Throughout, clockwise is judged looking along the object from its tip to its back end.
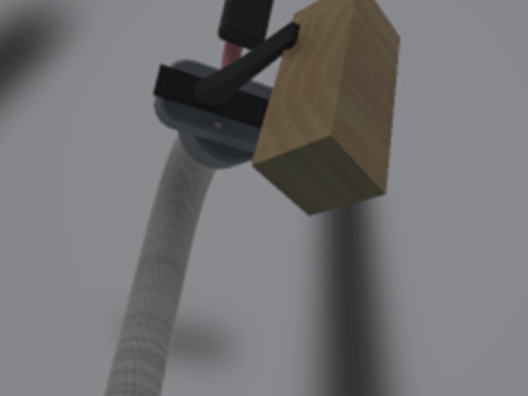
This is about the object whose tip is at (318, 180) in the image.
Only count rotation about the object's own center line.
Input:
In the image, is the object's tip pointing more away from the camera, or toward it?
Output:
Toward
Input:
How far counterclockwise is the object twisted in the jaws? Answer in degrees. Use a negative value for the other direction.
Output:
-25
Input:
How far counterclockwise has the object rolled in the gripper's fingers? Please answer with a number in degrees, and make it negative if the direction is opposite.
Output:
-25
